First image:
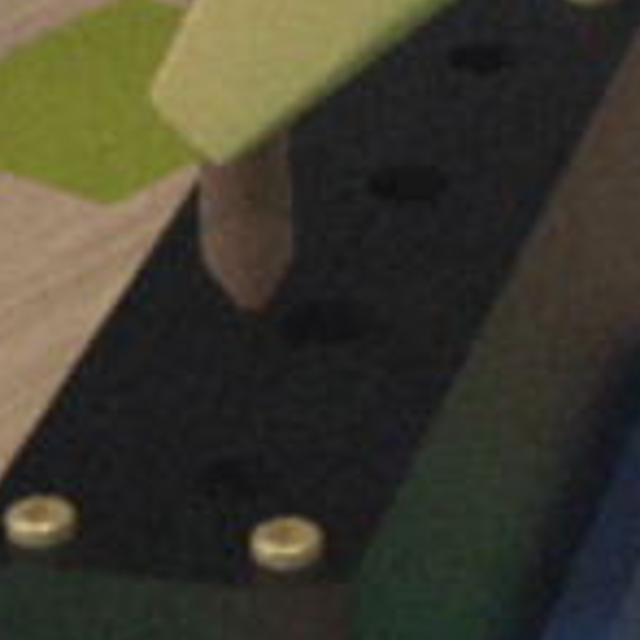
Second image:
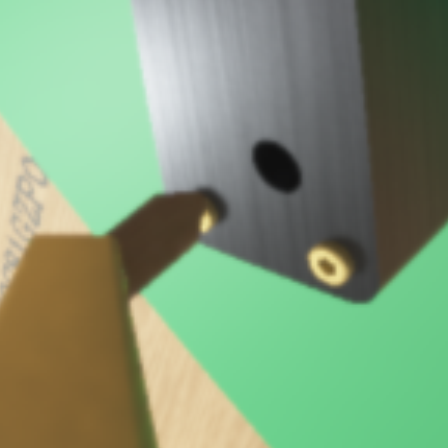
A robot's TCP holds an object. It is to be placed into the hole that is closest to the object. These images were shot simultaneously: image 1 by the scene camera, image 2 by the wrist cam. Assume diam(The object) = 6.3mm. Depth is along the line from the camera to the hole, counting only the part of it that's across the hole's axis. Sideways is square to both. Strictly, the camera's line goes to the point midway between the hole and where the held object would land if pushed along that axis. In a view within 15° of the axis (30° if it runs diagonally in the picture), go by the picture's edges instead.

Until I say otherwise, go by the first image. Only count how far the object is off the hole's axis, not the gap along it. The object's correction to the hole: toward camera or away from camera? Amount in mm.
Toward camera, 3 mm.
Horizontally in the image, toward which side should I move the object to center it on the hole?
The left.
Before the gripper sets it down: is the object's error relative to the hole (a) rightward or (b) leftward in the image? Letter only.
a
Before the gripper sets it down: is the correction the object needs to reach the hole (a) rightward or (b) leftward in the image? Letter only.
b
